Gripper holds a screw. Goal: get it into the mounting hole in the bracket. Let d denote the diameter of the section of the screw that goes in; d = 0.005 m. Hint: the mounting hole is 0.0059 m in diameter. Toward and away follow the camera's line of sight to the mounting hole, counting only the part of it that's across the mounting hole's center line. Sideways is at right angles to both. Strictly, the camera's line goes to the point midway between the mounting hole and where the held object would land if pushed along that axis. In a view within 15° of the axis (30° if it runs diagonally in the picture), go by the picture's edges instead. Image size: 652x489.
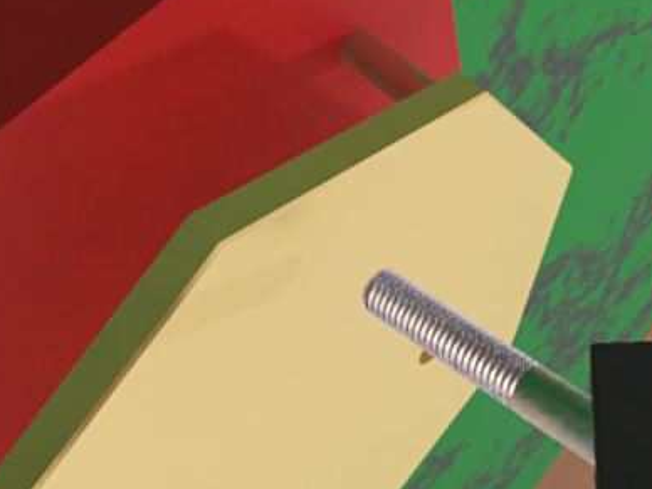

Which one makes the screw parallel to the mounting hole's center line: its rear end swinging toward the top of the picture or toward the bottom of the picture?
down
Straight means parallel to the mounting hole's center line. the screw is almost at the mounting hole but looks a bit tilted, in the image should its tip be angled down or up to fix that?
its tip should be angled up.
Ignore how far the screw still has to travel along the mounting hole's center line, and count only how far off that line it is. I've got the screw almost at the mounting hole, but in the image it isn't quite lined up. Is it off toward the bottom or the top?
top
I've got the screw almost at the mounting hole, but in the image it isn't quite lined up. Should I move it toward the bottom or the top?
bottom
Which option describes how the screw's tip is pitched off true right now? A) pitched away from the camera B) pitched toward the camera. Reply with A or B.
A
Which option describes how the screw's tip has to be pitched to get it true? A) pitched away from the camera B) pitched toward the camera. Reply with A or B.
B
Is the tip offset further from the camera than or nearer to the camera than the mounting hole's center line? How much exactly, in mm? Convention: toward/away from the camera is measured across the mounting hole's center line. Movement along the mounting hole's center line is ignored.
nearer, 43.8 mm
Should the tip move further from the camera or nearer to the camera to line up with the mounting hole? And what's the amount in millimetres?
further, 43.8 mm
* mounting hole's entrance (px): (434, 346)
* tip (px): (378, 289)
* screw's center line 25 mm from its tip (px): (572, 417)
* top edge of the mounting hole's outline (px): (449, 329)
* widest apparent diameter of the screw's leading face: 49 px
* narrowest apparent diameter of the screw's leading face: 27 px
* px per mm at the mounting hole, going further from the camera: 2.5
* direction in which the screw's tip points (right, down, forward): [-0.73, -0.40, 0.55]
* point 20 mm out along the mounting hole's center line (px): (547, 444)
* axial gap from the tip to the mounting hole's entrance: 6.9 mm
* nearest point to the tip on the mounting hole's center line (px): (472, 379)
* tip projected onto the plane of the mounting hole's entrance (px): (330, 248)
